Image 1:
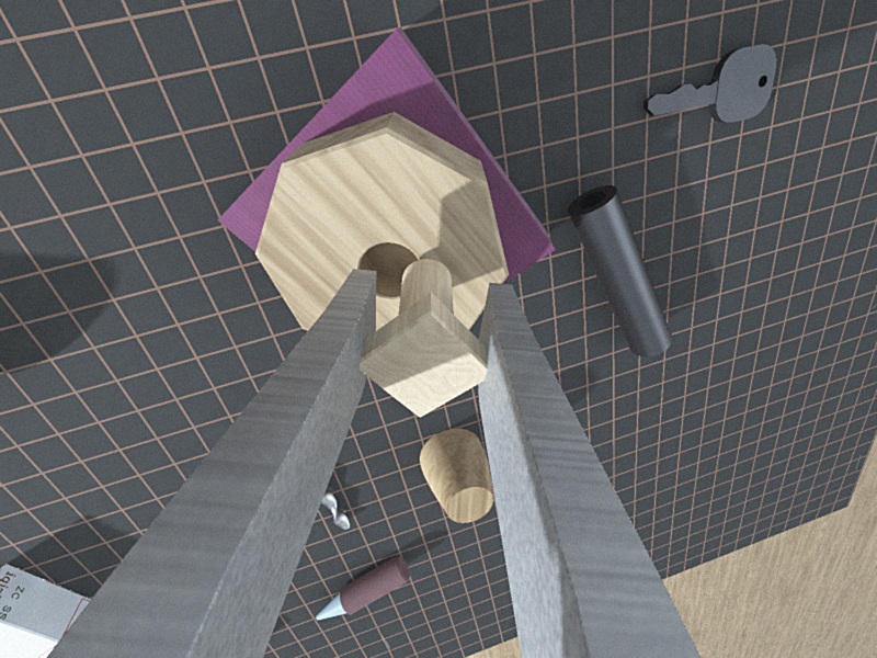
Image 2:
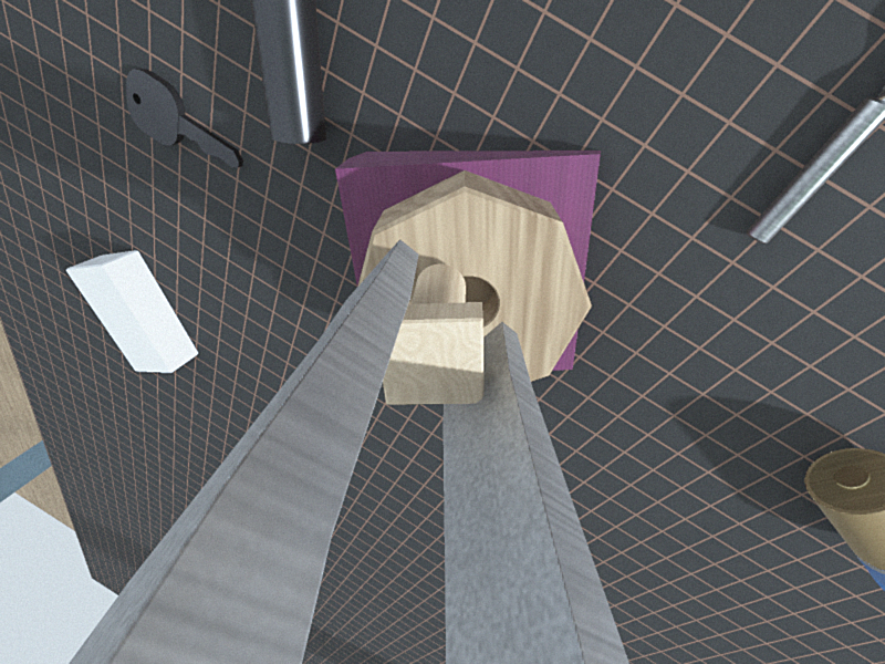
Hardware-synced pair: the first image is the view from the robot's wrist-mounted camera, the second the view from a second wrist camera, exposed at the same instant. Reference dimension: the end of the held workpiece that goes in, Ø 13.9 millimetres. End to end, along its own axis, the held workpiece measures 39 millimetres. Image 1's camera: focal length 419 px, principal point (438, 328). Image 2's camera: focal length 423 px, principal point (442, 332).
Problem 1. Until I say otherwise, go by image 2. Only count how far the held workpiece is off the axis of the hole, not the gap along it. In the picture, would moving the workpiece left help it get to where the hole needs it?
No
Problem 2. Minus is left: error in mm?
-8 mm
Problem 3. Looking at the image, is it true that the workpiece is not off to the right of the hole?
Yes
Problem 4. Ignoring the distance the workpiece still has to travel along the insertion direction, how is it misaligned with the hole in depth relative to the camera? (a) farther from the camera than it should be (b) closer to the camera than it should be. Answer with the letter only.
b
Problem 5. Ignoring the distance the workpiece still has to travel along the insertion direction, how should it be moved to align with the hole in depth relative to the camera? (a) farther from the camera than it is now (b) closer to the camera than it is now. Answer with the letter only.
a
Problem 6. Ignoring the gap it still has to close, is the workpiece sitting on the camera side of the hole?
Yes
